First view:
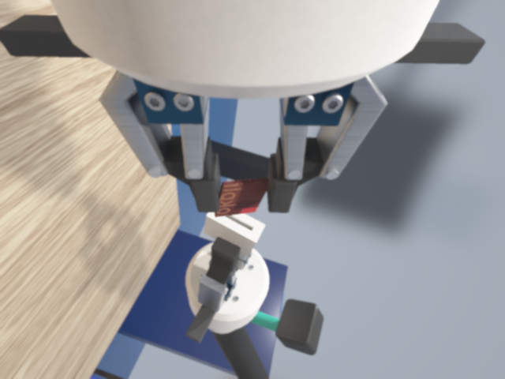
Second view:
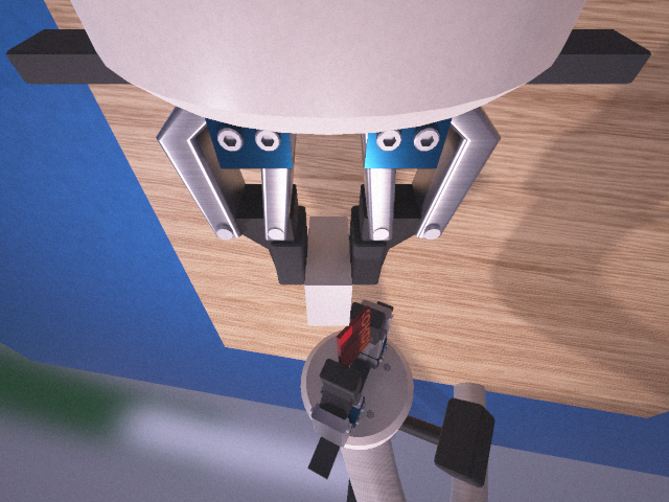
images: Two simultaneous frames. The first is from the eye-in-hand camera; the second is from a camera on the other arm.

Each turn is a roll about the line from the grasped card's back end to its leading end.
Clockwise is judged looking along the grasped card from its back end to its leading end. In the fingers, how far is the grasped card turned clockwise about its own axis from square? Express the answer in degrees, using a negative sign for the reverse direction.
-15
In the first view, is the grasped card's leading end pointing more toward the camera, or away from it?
Away
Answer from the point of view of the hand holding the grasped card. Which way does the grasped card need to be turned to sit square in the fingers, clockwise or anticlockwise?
Clockwise
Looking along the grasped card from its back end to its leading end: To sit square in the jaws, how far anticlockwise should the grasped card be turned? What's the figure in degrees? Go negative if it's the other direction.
-15
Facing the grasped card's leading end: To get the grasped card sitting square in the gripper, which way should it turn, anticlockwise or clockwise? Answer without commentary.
Anticlockwise
